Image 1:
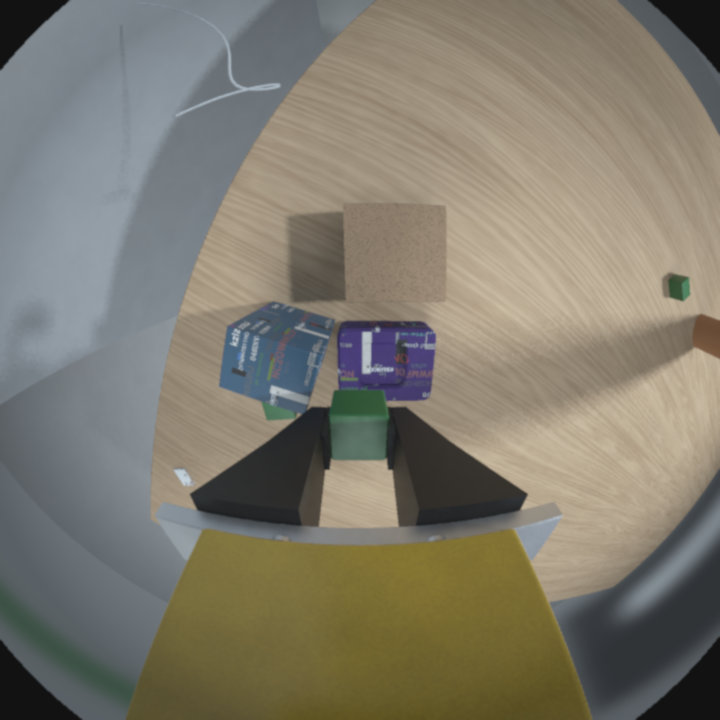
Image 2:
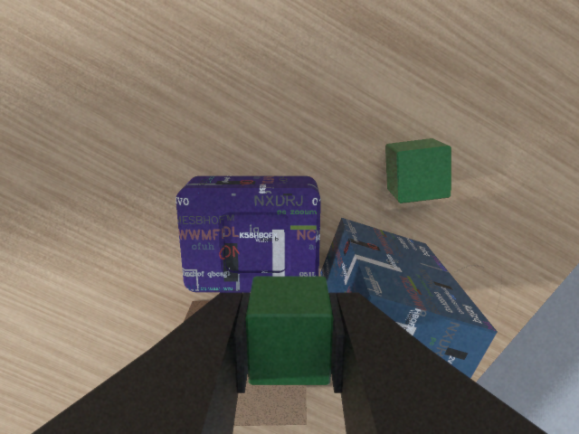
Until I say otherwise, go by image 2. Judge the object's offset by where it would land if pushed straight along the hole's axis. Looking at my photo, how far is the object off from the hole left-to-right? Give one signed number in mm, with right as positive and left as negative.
+14.4 mm

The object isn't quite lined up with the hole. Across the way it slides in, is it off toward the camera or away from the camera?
toward
